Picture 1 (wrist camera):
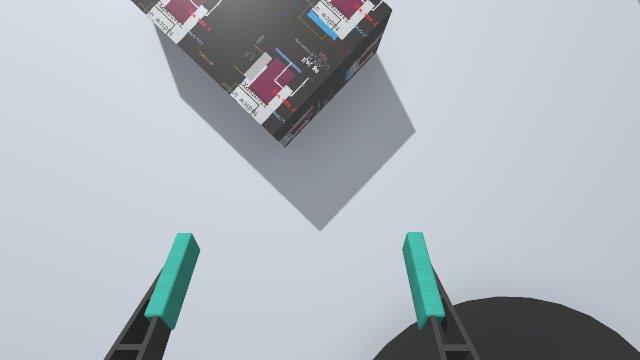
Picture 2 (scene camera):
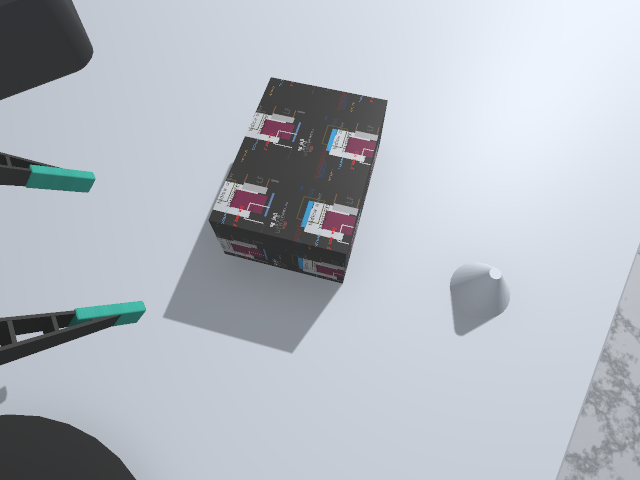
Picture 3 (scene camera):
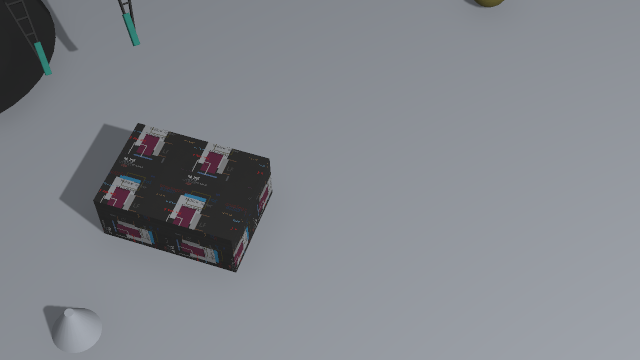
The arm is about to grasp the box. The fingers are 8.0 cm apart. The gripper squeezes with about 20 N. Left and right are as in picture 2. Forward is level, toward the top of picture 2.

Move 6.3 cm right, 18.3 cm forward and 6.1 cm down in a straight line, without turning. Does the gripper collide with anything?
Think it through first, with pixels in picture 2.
Path of the gripper's tip: (113, 242) to (266, 76)
Height above the table: 10.5 cm to 4.4 cm
After 15.2 cm, a finger hits the box at (260, 152).
Answer: Yes.
